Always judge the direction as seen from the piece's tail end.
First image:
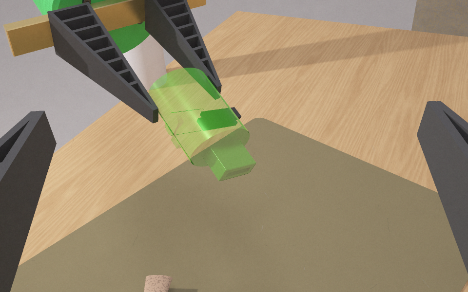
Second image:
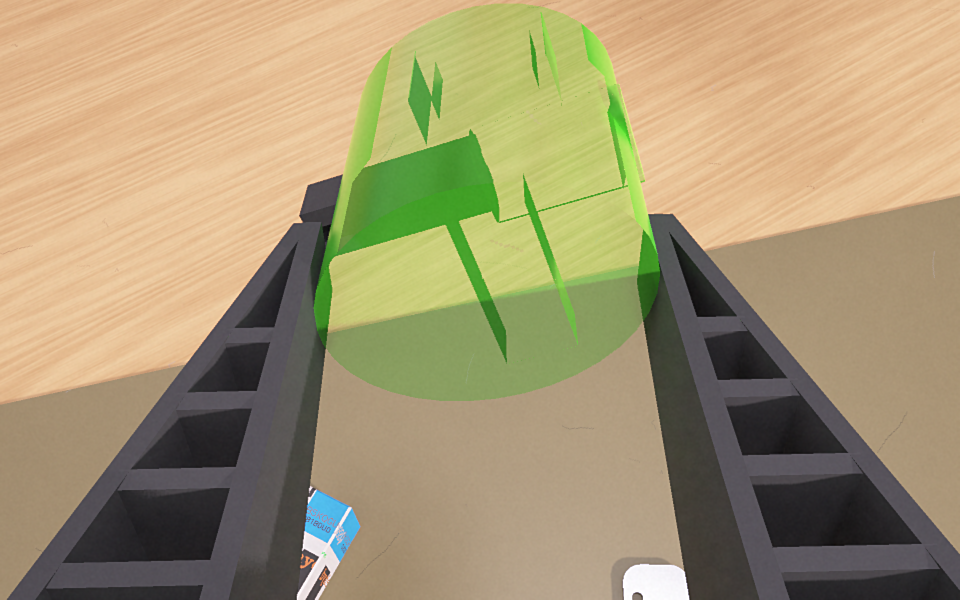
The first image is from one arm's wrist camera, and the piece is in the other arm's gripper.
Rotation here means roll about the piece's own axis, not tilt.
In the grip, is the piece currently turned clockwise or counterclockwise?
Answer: counterclockwise

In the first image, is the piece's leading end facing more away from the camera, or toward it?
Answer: toward

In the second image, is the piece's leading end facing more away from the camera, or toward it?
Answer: away
